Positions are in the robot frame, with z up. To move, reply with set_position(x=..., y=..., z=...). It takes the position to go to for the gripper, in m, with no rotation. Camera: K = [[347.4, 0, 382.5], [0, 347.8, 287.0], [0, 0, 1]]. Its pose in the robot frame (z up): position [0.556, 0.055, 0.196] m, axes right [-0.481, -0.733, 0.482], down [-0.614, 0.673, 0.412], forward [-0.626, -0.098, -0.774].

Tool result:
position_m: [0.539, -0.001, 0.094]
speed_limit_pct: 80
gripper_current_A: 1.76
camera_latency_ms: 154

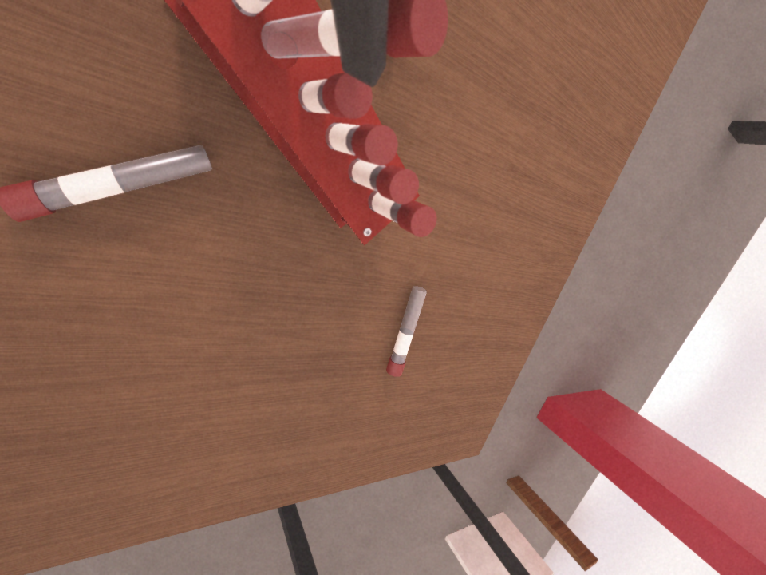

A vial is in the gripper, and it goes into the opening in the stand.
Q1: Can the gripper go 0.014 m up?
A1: set_position(x=0.539, y=-0.001, z=0.108)
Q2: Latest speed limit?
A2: 80%
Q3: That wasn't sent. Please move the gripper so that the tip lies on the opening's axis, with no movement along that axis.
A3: set_position(x=0.535, y=-0.003, z=0.094)
